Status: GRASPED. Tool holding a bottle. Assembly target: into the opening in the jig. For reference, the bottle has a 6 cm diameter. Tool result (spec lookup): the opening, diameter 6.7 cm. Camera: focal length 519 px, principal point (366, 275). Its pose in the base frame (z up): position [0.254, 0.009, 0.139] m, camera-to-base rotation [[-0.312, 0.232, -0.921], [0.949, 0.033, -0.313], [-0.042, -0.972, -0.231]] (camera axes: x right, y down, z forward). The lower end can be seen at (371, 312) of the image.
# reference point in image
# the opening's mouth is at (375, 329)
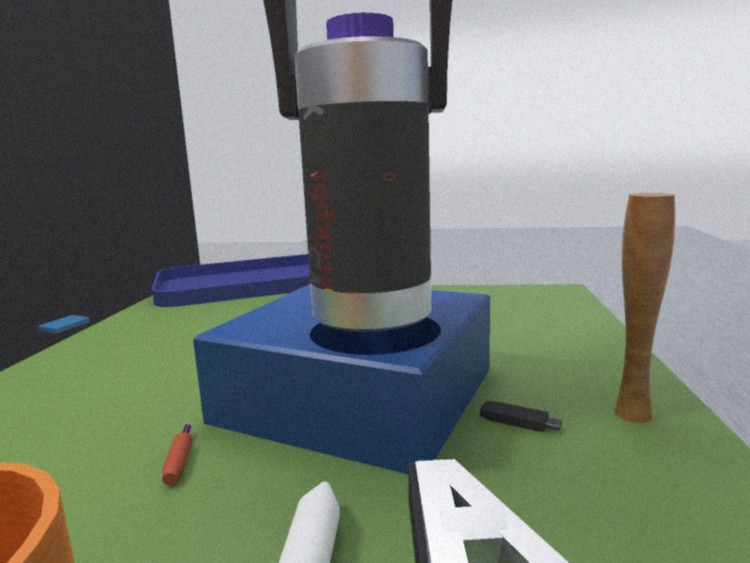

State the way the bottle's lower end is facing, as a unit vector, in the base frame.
[0.00, 0.00, -1.00]

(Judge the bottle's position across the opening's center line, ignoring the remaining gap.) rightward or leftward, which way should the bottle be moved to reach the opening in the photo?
rightward

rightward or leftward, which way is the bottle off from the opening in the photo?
leftward

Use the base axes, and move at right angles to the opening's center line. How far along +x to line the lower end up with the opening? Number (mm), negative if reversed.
-0.8

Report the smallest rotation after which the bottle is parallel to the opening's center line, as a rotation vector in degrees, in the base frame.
[0, 0, 0]

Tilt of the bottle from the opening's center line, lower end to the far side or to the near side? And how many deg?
0.0°

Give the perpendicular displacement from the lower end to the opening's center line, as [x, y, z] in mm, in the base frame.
[-0.8, 1.1, 0.0]
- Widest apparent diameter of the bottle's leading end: 111 px
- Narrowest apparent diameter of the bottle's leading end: 34 px
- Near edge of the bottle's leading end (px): (372, 331)
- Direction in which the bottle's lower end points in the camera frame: [0.04, 0.97, 0.23]
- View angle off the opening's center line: 70.6°
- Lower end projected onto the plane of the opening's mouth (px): (372, 330)
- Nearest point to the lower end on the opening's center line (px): (374, 312)
